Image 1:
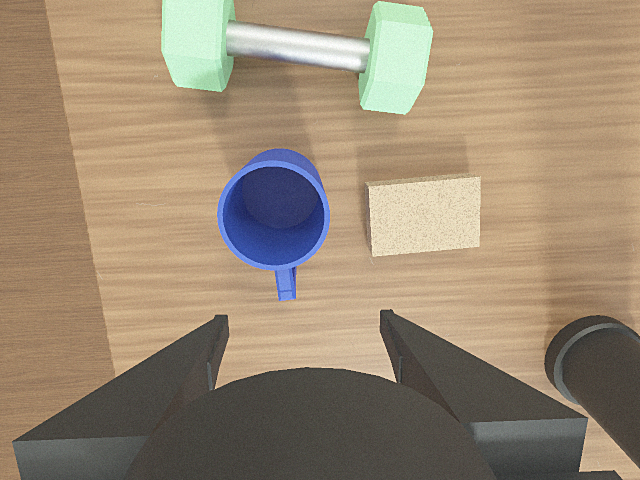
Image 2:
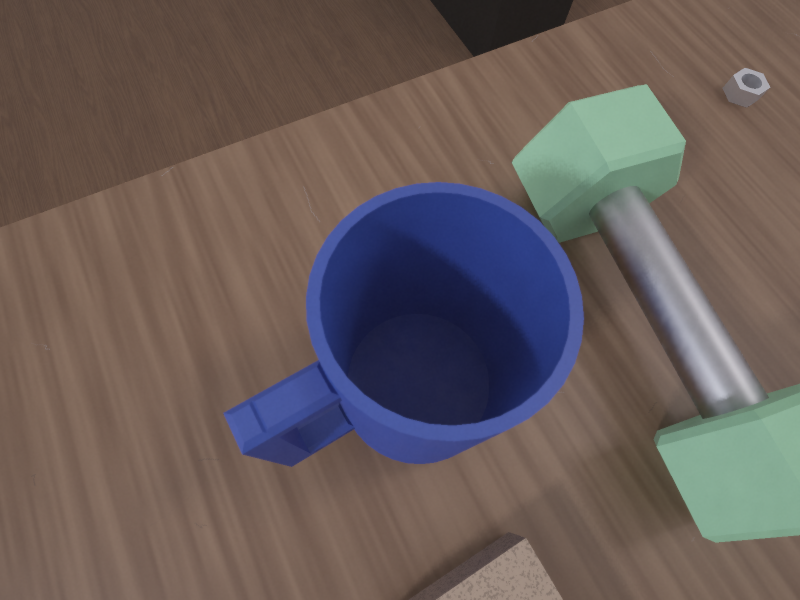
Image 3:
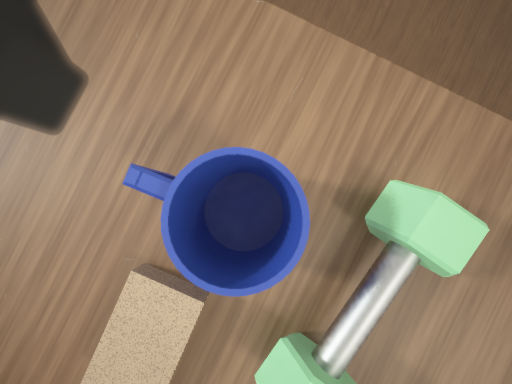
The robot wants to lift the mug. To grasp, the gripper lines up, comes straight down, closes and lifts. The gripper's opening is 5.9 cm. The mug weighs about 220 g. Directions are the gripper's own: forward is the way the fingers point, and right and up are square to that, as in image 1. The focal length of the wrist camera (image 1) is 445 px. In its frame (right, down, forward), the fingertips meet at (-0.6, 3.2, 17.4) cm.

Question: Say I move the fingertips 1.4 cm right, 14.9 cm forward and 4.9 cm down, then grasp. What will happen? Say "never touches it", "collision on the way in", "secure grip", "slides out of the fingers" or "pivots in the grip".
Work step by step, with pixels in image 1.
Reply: Open fingertips: (283, 293) and (362, 291)
Their height above the table: 7.2 cm
Way in: a finger hits the mug at (281, 297).
Answer: collision on the way in
